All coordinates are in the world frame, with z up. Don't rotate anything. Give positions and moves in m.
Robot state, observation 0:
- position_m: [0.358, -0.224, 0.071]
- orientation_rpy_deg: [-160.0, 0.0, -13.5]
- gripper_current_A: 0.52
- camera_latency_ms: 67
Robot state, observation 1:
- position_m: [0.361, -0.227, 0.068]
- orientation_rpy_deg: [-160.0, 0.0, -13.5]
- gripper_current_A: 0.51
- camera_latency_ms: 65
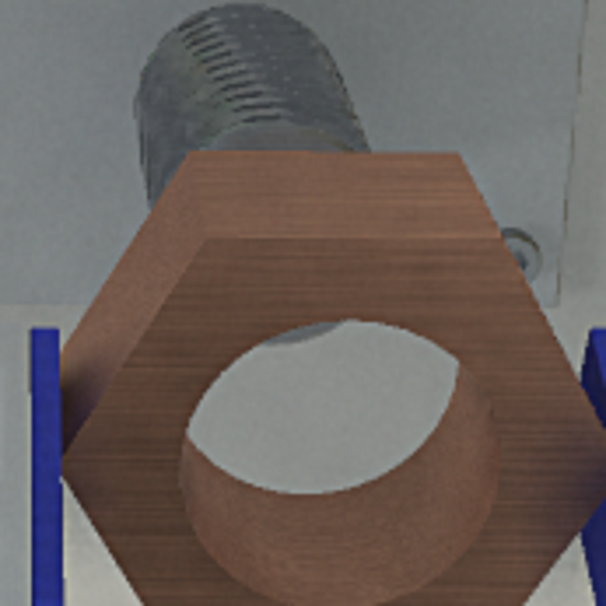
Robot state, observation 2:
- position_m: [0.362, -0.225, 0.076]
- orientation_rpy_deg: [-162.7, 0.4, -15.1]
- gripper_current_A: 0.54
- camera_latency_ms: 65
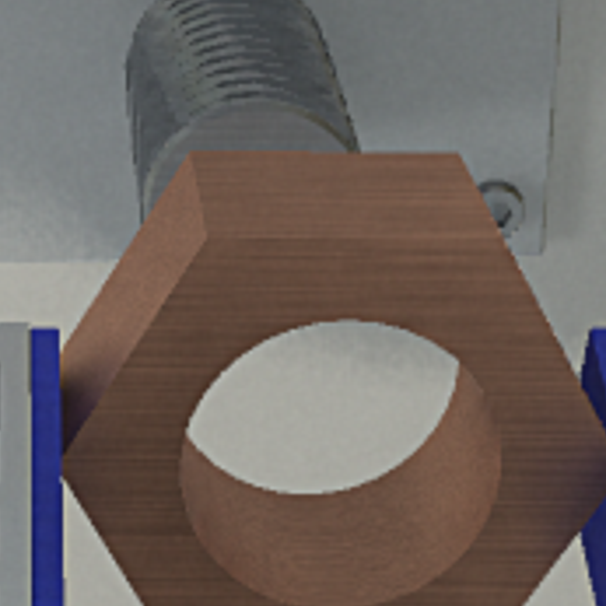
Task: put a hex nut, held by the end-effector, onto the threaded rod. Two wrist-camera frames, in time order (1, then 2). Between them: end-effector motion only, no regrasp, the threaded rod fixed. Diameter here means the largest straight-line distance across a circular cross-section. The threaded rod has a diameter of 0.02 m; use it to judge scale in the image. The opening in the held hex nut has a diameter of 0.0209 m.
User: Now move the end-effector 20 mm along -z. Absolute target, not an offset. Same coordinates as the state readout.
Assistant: [0.362, -0.225, 0.056]
